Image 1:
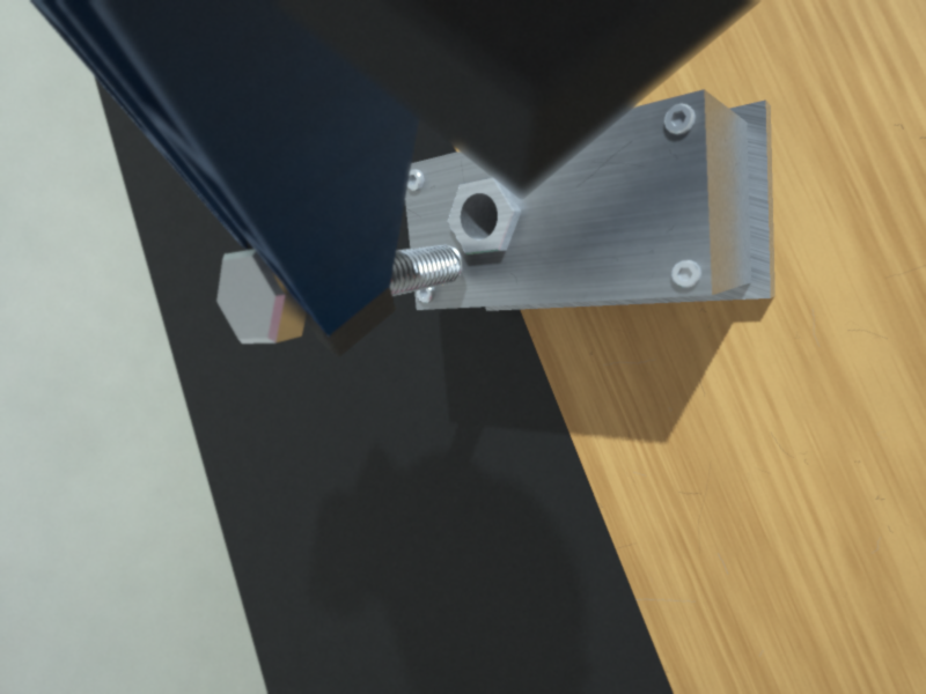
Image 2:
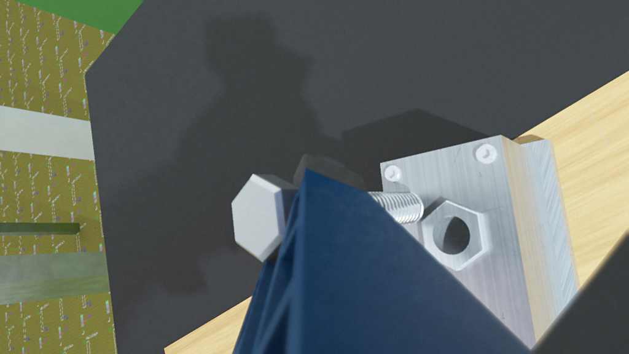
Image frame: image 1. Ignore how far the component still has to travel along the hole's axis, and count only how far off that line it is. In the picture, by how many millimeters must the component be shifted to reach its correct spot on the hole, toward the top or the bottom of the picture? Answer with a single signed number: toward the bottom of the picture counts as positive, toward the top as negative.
-13.8 mm

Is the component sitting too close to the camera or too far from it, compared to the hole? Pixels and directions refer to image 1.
Too far

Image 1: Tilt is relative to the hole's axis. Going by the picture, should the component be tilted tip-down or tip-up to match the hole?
tip-down

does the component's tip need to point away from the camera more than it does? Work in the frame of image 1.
no
